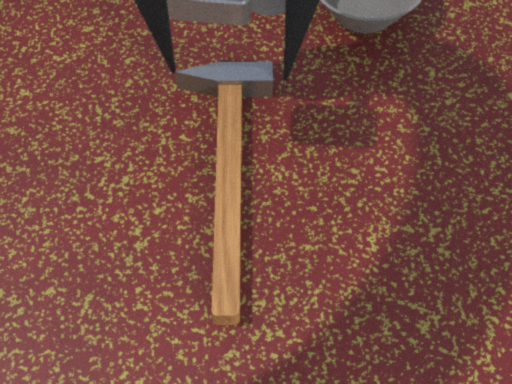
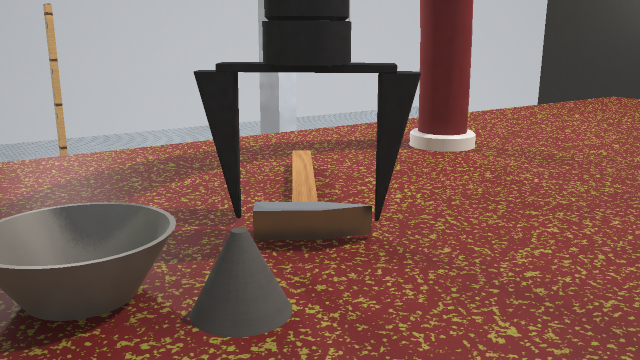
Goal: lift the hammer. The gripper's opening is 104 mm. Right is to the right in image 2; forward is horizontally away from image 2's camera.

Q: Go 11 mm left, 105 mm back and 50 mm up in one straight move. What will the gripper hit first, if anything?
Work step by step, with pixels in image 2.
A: Path of the gripper's tip: (307, 218) to (285, 193)
Height above the table: 14 mm to 64 mm
Nothing is in the way.
Answer: Nothing
